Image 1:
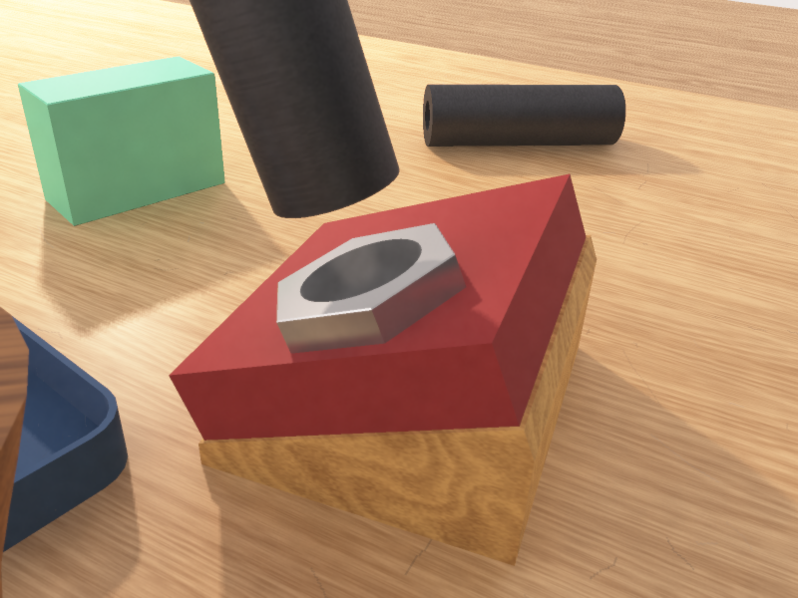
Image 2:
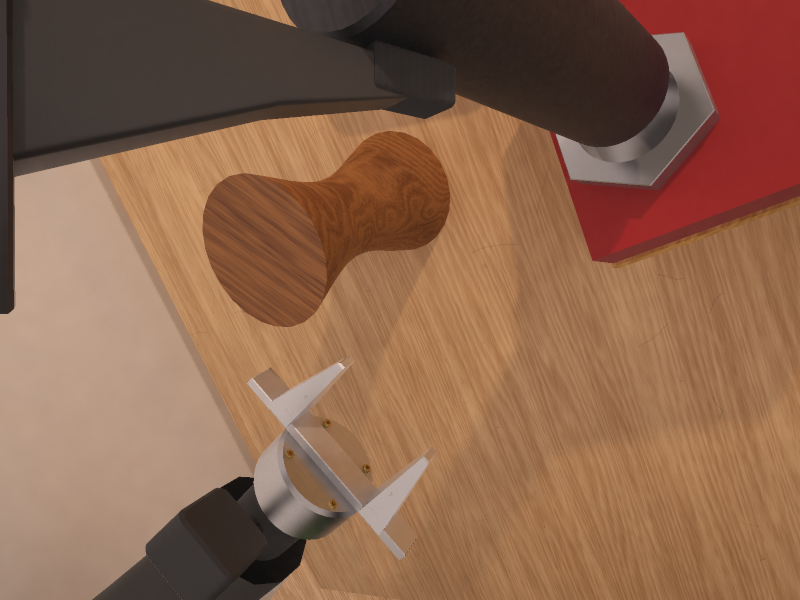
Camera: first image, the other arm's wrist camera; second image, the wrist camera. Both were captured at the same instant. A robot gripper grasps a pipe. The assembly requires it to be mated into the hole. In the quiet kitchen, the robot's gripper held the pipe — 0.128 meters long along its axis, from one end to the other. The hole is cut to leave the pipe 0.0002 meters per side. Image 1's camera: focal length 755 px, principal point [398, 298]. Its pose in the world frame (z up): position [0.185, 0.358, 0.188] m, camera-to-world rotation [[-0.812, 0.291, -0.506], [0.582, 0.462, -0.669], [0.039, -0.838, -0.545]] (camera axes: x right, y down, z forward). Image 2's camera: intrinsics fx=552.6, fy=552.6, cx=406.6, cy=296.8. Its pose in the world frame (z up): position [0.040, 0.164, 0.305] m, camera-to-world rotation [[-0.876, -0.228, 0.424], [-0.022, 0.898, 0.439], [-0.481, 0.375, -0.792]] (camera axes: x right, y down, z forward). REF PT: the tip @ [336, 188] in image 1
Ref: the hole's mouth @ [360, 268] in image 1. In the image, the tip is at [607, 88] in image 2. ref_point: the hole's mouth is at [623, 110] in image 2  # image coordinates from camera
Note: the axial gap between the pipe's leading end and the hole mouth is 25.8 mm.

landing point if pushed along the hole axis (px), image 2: [630, 107]
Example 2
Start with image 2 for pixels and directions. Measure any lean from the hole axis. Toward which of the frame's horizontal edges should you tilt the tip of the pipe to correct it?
Toward the bottom edge
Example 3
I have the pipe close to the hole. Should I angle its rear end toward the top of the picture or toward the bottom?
Top
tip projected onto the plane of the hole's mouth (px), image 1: [365, 264]
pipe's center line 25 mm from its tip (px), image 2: [580, 70]
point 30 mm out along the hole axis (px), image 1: [324, 179]
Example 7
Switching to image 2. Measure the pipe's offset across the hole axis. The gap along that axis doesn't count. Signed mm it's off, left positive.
-2.9 mm
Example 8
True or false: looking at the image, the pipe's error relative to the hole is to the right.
True
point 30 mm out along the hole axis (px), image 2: [595, 87]
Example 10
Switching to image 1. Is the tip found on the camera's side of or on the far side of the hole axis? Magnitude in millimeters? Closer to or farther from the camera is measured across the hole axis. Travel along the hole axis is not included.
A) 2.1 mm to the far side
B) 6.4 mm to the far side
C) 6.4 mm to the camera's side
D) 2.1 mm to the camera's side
A
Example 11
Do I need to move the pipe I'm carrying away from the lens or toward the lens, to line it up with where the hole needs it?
I need to move it toward the lens.
